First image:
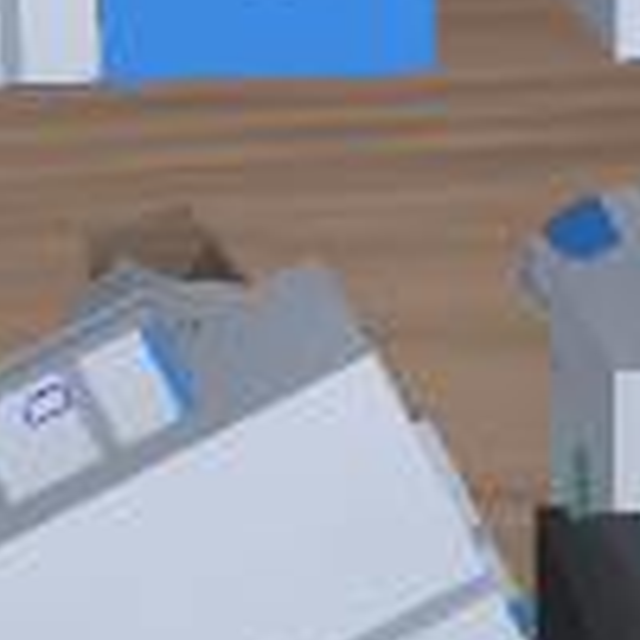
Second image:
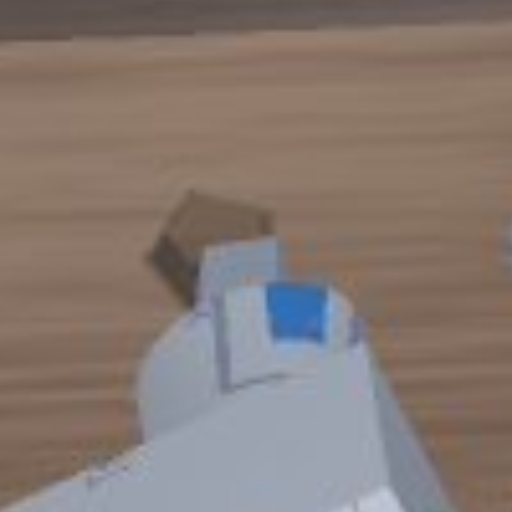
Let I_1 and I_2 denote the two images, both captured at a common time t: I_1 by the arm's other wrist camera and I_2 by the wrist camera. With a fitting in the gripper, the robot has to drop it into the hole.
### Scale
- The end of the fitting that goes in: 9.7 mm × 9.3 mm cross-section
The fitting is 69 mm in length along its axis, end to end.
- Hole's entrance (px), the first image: [160, 287]
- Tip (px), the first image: [132, 323]
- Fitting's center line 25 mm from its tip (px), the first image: [158, 425]
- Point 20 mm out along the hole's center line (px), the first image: [172, 383]
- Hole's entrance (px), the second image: [216, 258]
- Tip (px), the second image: [246, 284]
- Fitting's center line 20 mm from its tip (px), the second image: [250, 381]
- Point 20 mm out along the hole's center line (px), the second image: [226, 328]
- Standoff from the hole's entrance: 7.9 mm
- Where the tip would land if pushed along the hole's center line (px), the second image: [241, 257]
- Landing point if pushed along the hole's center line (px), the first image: [129, 287]
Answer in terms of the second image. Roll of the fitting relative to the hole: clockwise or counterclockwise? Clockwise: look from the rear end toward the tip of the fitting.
Counterclockwise
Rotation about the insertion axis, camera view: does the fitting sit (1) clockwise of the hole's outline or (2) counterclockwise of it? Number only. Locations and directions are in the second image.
2
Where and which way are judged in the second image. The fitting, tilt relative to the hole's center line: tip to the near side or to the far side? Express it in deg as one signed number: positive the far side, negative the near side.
-4
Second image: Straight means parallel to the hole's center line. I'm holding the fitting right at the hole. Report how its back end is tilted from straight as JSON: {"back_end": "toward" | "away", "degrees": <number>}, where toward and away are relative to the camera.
{"back_end": "away", "degrees": 4}
